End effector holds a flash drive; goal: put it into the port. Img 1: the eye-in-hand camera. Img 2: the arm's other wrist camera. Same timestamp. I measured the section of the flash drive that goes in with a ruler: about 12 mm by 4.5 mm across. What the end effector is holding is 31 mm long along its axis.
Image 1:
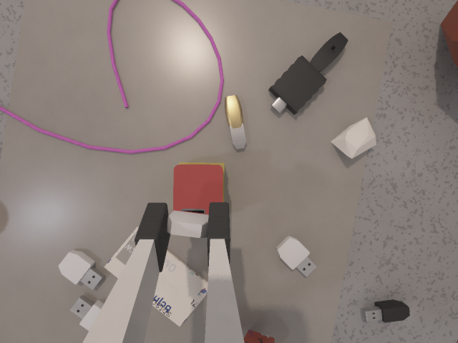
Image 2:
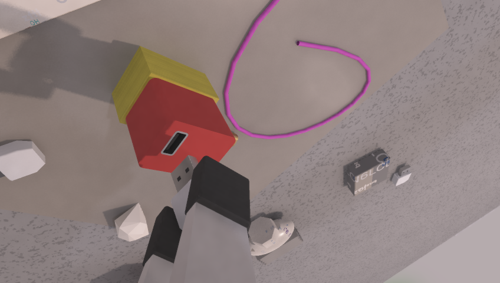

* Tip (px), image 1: (193, 216)
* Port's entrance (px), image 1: (193, 214)
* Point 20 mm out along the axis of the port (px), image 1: (189, 221)
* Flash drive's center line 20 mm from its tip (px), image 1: (189, 224)
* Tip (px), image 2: (183, 165)
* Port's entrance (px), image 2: (174, 143)
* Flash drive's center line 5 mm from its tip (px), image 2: (186, 174)
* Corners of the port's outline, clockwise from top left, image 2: (177, 132), (186, 134), (171, 154), (162, 152)
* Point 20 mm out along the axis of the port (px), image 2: (188, 178)
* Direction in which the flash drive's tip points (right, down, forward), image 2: [-0.40, -0.69, 0.61]
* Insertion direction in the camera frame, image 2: [-0.40, -0.69, 0.61]
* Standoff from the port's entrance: 11.7 mm
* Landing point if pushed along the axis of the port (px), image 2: (175, 145)
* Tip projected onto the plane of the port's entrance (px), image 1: (195, 212)
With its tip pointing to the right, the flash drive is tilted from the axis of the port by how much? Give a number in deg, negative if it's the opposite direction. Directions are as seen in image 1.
0
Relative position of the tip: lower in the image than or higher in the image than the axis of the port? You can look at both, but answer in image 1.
Higher
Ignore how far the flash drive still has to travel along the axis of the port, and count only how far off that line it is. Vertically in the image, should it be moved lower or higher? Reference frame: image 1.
Lower
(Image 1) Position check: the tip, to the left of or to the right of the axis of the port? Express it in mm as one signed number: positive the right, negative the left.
1.1
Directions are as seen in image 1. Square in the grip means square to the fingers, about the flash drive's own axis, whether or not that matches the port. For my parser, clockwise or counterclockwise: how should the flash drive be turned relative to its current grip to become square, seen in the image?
counterclockwise
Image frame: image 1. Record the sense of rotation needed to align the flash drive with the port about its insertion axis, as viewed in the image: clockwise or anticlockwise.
anticlockwise
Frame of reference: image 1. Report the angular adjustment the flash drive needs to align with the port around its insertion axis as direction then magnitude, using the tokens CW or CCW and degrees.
CCW 7
